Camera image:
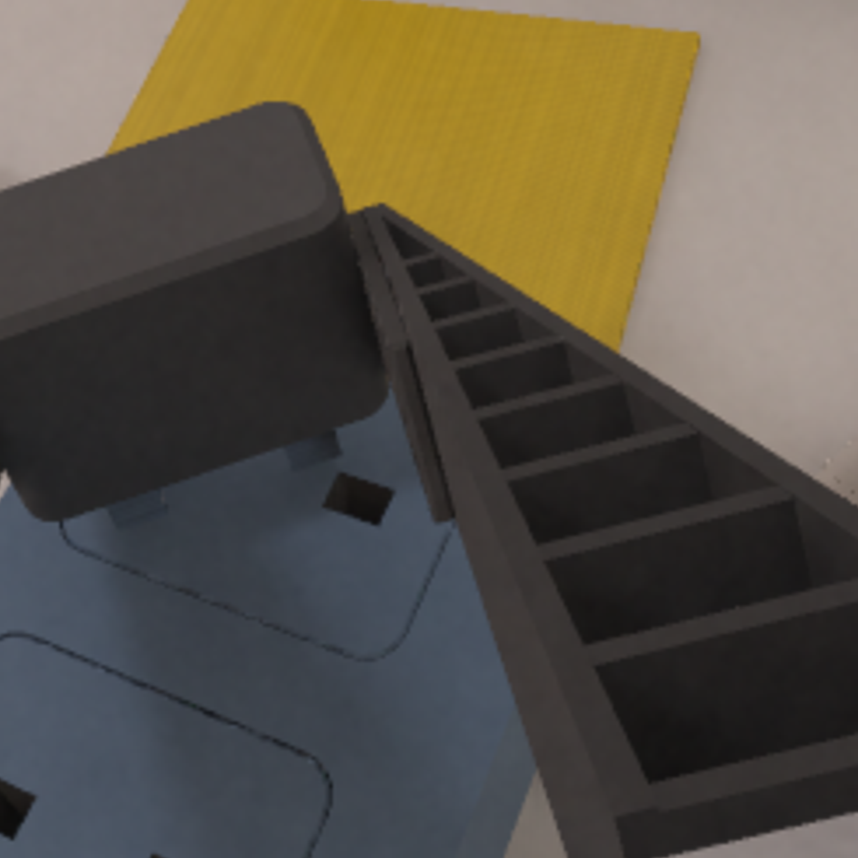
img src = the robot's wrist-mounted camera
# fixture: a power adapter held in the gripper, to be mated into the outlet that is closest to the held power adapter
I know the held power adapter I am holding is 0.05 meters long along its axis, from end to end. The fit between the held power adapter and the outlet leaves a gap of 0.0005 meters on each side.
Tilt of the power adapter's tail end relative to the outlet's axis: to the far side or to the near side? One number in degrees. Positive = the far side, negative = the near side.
+2
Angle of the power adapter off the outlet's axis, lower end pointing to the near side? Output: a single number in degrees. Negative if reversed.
+2
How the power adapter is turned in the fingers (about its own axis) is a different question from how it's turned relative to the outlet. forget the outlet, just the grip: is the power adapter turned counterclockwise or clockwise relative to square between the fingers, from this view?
counterclockwise
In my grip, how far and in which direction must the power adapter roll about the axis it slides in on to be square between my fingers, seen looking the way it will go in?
5° clockwise
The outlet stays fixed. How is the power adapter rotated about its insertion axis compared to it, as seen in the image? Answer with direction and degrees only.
counterclockwise 41 degrees
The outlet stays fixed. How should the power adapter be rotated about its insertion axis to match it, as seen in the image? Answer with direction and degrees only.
clockwise 41 degrees
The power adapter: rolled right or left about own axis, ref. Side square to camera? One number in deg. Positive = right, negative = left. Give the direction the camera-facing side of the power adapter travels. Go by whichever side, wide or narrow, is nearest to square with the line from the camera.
-5
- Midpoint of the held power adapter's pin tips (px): [227, 482]
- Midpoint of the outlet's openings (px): [275, 470]
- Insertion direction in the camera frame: [0.22, 0.65, 0.72]
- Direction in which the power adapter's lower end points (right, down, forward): [0.23, 0.68, 0.70]
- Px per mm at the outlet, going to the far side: 7.2
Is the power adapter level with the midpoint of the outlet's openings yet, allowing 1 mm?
Yes
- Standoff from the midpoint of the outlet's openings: 0 mm
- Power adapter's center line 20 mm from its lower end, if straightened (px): [189, 391]
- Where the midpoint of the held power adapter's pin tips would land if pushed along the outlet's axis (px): [227, 483]
